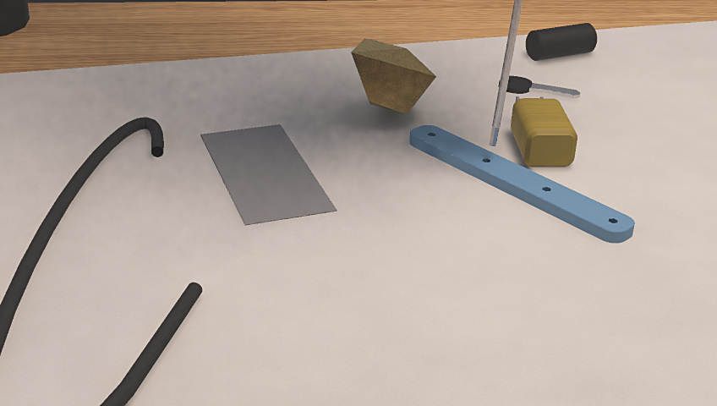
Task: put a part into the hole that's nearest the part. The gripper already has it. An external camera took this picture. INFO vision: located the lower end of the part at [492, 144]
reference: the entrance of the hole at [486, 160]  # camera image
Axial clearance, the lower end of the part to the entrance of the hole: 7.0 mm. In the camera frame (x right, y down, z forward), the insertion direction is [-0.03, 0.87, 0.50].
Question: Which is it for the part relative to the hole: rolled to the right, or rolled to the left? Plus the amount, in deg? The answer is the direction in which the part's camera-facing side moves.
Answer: Hard to tell from this view: somewhere between 49° left and 11° right. I'd look again from closer, or from another side.
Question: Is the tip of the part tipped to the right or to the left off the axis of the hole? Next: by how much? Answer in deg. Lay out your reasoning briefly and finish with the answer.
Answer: Tip at [492, 144]
50 mm back along its center line: [510, 45]
If it were straight, that would be at [503, 44]
The difference has a component of 7.4 px to the right
At about 2.26 px/mm, that's 7.4 / 2.26 = 3.3 mm
Its upper end leans asin(3.3 / 50) = 4° that way, so its tip points to the left
So: 4° left
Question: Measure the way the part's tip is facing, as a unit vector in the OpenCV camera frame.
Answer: [-0.09, 0.86, 0.51]
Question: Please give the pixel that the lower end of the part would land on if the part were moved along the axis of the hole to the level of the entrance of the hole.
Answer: [491, 158]
